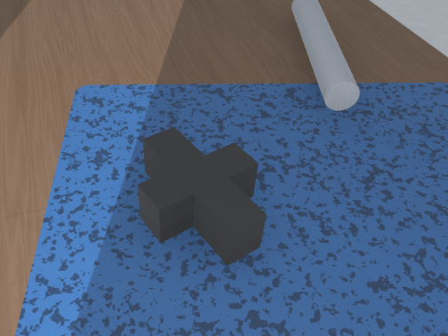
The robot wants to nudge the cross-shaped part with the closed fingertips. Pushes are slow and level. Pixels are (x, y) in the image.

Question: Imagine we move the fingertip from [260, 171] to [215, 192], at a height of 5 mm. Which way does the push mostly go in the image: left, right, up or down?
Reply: left

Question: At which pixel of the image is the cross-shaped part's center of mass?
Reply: [198, 190]

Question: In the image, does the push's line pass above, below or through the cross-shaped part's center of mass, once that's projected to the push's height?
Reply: Through it

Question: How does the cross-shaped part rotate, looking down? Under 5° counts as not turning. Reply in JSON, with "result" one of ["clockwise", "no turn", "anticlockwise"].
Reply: {"result": "no turn"}
